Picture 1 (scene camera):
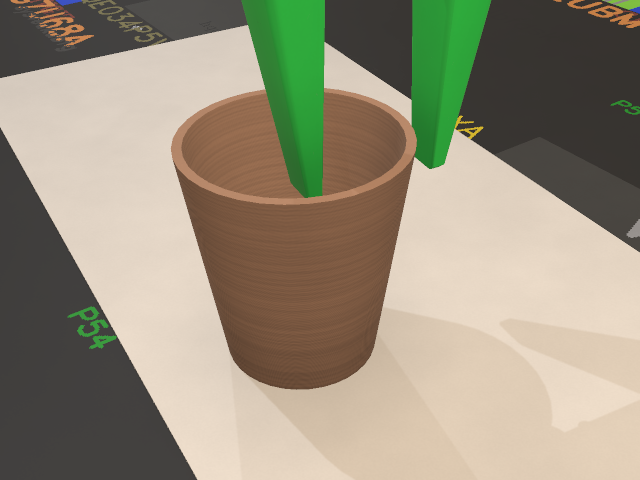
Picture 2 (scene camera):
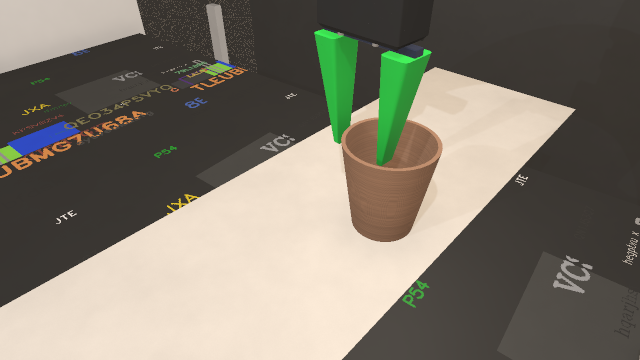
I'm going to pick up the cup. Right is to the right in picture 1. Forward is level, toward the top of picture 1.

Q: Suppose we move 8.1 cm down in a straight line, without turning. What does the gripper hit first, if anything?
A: The cup
